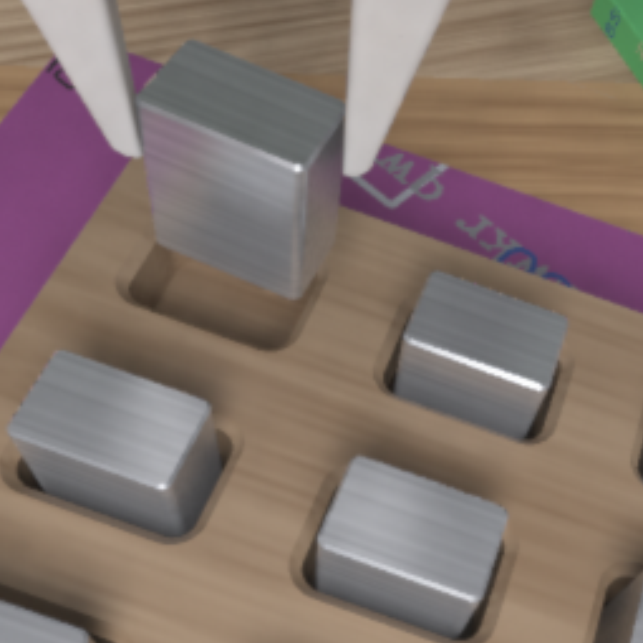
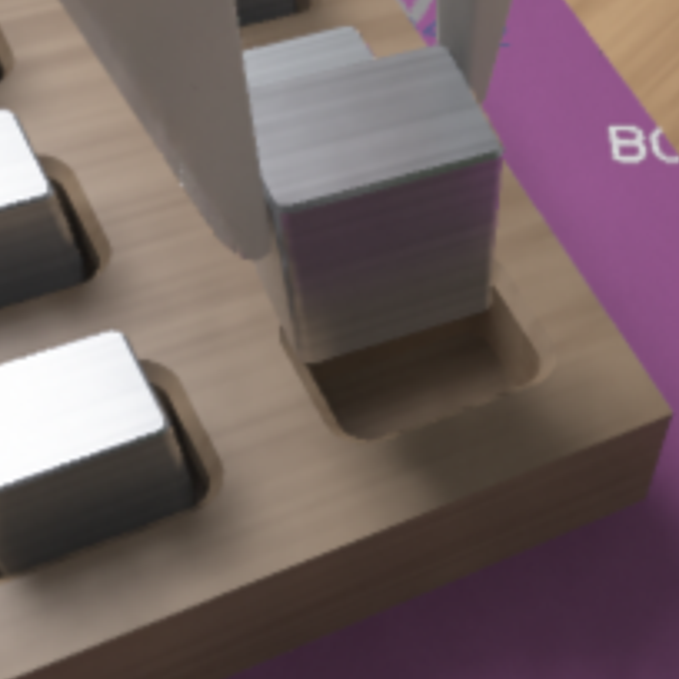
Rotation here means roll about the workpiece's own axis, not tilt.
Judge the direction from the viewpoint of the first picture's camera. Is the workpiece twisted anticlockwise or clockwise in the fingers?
clockwise

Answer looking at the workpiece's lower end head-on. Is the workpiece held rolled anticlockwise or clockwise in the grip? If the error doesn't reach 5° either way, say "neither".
anticlockwise

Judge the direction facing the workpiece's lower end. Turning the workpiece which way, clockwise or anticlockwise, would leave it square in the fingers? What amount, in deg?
clockwise, 23°
